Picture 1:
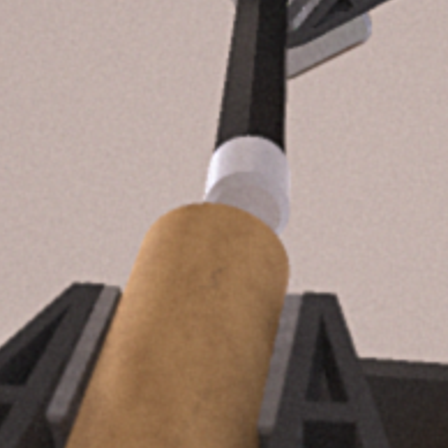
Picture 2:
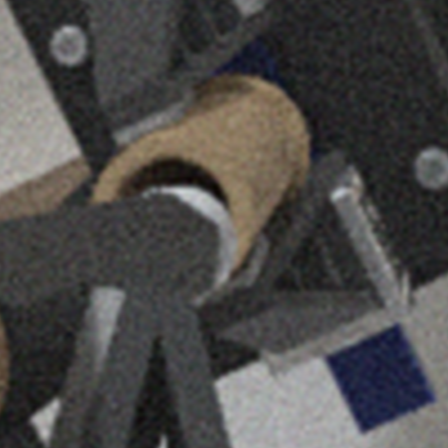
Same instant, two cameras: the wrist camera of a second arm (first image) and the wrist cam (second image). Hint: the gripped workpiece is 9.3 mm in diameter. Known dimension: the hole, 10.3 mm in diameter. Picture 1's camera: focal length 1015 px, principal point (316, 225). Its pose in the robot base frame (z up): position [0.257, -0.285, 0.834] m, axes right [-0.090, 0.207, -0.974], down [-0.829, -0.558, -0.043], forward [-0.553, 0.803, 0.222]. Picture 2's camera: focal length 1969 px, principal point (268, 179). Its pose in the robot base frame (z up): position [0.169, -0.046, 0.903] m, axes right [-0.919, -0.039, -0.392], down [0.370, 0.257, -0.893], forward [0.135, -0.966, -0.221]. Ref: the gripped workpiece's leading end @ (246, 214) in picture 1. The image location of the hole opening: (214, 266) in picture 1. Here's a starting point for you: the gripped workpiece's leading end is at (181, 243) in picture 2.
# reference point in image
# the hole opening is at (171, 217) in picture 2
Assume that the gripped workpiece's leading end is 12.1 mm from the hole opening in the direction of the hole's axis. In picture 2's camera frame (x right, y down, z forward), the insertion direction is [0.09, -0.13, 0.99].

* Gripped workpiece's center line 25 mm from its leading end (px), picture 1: (254, 118)
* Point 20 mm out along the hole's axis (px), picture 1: (242, 159)
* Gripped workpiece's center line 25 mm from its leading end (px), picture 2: (139, 261)
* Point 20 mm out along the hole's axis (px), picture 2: (135, 256)
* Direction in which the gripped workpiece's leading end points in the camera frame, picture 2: [0.07, -0.02, 1.00]
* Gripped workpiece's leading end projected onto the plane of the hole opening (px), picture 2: (199, 221)
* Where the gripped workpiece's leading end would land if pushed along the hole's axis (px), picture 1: (230, 284)
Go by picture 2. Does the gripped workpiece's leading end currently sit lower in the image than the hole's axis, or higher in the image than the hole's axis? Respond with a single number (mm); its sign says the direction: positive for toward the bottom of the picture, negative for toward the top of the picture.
0
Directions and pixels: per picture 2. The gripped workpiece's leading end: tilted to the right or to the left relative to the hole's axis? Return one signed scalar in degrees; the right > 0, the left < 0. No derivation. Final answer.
-1.3
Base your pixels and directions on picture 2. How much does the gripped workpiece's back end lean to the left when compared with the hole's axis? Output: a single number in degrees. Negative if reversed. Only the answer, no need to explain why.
-1.3
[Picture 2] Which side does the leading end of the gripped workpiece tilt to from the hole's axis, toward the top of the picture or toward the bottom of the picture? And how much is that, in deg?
Down, 6.7°
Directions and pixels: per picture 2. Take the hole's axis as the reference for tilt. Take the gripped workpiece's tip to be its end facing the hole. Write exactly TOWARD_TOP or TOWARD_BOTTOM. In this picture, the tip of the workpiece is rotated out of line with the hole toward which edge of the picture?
TOWARD_BOTTOM
